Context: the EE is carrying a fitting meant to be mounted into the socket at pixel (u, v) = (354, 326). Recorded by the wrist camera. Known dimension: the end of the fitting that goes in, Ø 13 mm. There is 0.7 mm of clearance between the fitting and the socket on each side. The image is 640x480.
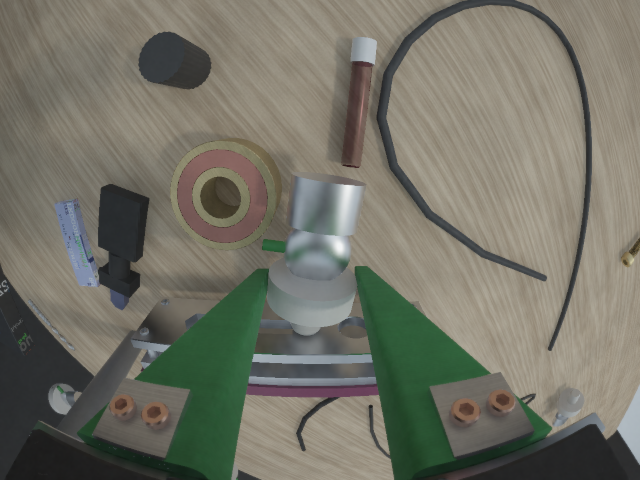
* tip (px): [305, 326]
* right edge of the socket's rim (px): [371, 327]
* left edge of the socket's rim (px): [338, 326]
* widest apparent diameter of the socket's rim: 33 px
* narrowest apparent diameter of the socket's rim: 21 px
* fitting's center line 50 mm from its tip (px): [323, 215]
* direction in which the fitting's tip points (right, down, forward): [-0.15, 0.91, 0.38]
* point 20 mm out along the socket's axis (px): [358, 288]
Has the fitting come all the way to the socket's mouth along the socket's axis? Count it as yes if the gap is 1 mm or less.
yes
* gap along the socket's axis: 0.9 mm
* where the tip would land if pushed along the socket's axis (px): [305, 328]
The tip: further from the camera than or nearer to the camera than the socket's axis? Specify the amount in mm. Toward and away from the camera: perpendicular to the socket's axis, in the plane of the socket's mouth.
nearer, 2.4 mm
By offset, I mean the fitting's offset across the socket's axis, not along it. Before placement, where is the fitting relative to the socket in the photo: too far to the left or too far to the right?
It's too far to the left.
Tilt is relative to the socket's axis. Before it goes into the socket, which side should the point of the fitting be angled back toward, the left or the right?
It should be angled back toward the right.
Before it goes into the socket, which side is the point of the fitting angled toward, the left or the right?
It's angled toward the left.
